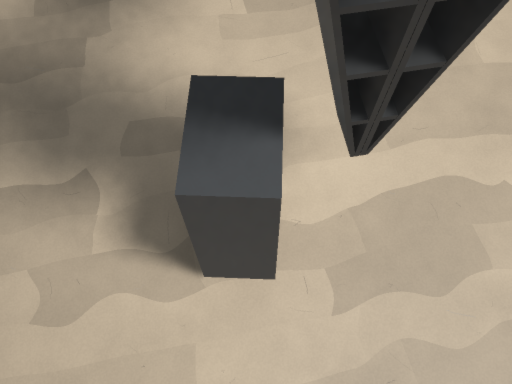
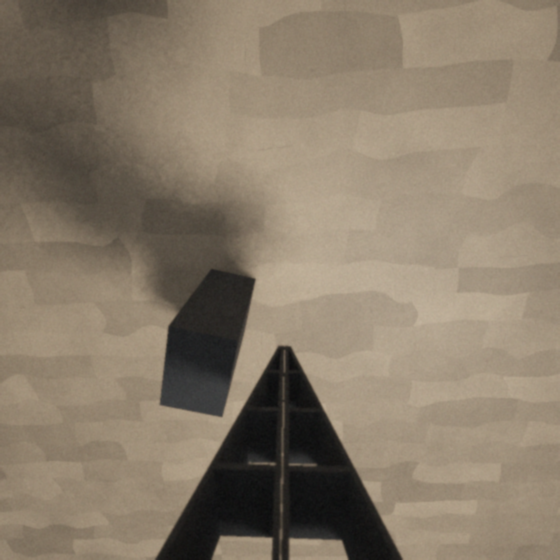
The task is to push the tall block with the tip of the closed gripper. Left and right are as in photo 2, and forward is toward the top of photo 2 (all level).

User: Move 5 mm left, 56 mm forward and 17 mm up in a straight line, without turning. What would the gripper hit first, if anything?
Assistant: Nothing
